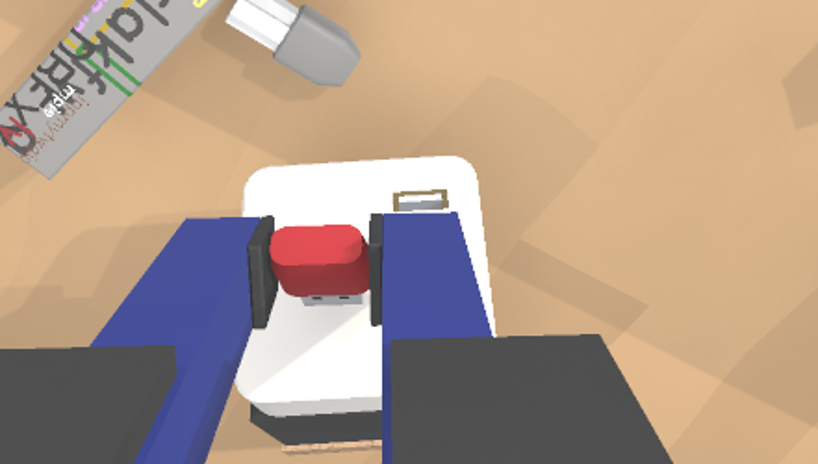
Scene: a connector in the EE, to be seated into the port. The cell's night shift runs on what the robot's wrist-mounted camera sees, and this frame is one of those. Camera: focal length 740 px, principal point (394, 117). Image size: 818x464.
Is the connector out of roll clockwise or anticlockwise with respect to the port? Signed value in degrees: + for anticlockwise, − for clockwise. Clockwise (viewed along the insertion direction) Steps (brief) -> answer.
Across its leading end, its midline runs from (304, 295) to (362, 293)
Matched to the port, that would run from (304, 296) to (362, 292)
So it's rolled about 2° clockwise
Answer: -2
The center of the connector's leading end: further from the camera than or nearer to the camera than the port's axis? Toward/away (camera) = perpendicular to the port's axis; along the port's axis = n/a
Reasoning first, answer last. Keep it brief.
Leading end at (333, 294), port at (420, 200)
Gap along the axis ≈ 1.7 mm
Pushed straight in, it lands at (334, 296)
Its miss has a component of 83.6 px nearer to the camera
Scale that way ≈ 4.48 px/mm
Offset = 83.6 / 4.48 = 18.7 mm
Answer: nearer
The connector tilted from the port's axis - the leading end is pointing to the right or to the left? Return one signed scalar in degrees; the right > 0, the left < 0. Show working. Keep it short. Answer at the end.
Leading end at (333, 294)
20 mm back along its center line: (322, 263)
If it were straight, that would be at (322, 263)
The difference has a component of 0.2 px to the left
At about 5.55 px/mm, that's 0.2 / 5.55 = 0.0 mm
Its back end leans asin(0.0 / 20) = 0° that way
Answer: 0
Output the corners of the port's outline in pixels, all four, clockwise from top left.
(392, 192), (447, 188), (449, 208), (393, 212)
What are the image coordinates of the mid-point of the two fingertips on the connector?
(323, 251)
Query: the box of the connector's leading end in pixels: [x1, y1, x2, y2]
[304, 282, 363, 306]
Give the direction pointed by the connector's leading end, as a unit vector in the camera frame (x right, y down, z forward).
[0.03, 0.49, 0.87]
